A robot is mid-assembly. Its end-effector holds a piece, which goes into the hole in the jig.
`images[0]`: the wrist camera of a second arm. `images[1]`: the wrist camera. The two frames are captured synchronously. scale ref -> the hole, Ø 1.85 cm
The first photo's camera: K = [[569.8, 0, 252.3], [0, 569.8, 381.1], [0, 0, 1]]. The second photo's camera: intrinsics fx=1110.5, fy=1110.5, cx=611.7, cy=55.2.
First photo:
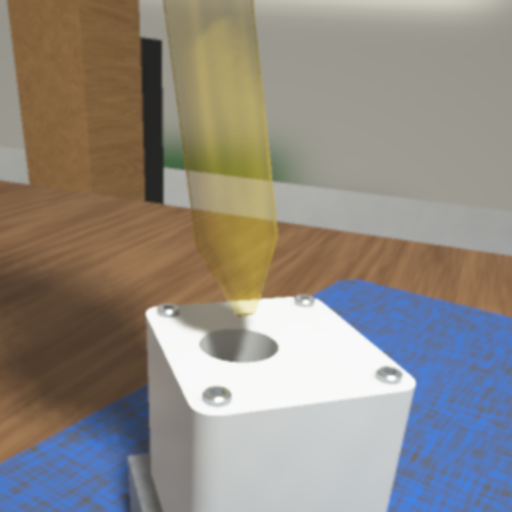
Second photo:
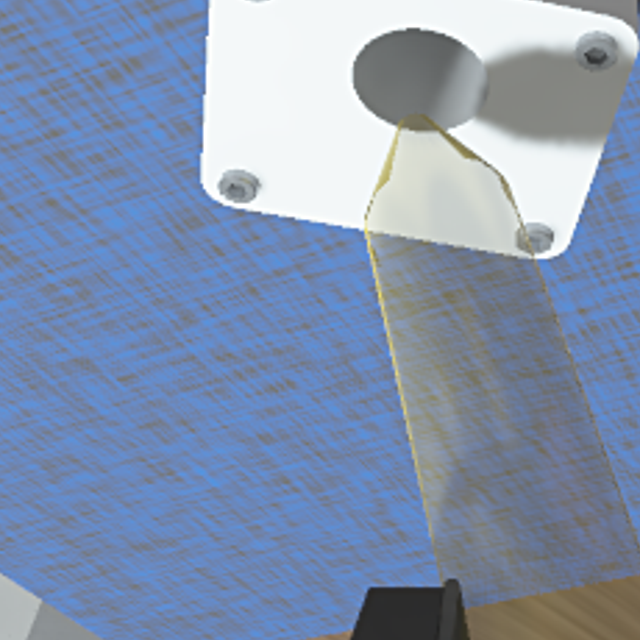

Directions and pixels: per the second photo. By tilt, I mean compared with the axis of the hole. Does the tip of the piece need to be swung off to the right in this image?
Yes.

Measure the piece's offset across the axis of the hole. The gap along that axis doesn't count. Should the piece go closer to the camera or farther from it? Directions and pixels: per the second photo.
Closer
